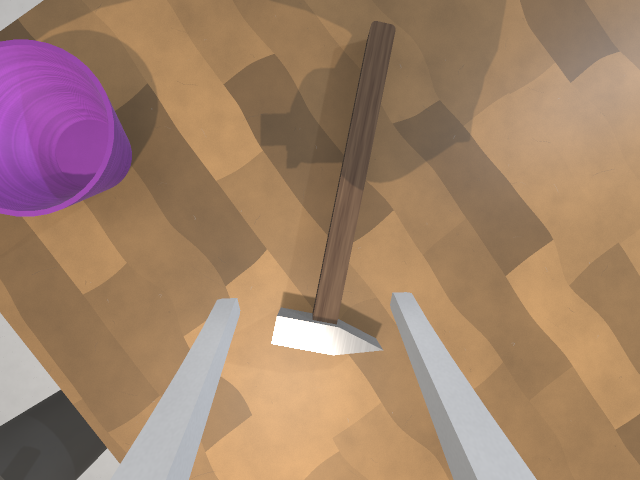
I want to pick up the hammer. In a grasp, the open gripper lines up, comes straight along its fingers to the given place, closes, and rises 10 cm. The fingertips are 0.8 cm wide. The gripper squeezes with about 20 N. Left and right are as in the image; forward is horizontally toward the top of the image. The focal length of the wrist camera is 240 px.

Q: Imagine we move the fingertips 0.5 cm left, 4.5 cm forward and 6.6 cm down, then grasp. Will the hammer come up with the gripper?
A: No.

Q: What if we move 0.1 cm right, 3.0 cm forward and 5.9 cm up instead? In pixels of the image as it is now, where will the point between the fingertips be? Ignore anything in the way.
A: (325, 208)

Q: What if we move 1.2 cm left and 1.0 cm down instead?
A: (286, 295)

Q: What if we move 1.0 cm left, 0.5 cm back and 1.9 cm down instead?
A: (294, 300)

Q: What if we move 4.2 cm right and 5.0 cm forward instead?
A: (422, 174)

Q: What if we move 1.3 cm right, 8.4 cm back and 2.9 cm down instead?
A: (339, 446)

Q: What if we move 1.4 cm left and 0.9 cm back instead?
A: (280, 324)

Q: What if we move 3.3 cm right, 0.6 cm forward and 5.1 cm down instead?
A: (369, 268)
